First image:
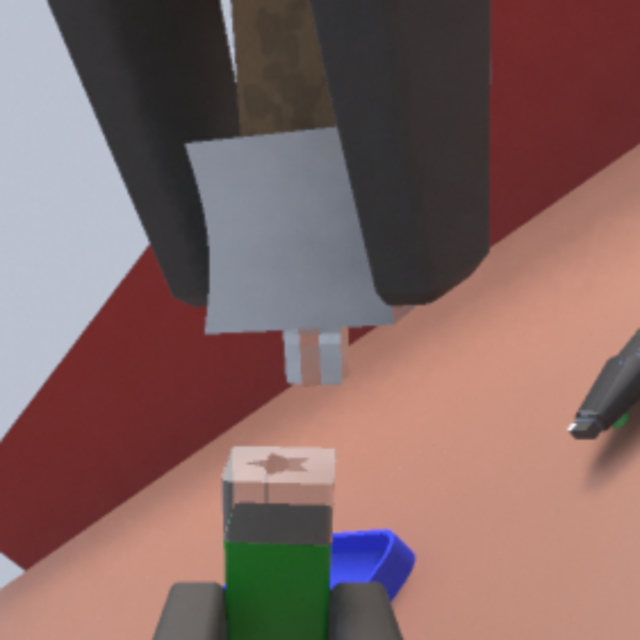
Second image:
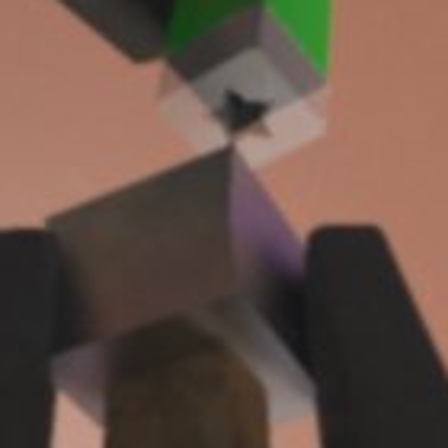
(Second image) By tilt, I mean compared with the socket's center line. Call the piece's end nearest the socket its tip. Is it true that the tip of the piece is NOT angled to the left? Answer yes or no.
no

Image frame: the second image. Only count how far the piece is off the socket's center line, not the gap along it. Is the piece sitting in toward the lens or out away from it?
out

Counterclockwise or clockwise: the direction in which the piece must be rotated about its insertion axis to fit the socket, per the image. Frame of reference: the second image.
counterclockwise

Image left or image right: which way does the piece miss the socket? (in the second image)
Image left
